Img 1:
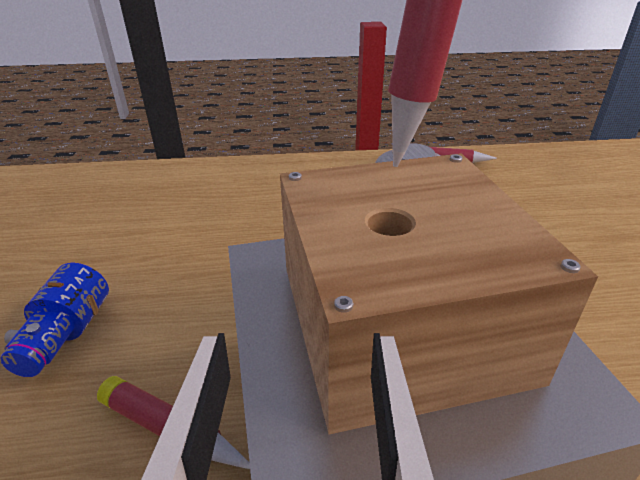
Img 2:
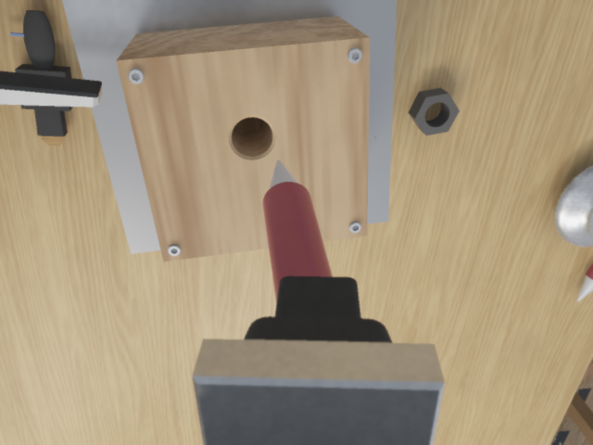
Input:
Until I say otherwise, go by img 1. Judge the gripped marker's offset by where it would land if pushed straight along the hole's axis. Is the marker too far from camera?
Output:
Yes
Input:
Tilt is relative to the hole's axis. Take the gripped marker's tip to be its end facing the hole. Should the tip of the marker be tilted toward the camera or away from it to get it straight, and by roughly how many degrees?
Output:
Away from the camera, 2°
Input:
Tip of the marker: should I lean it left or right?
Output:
Right.
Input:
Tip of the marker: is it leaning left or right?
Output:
Left.
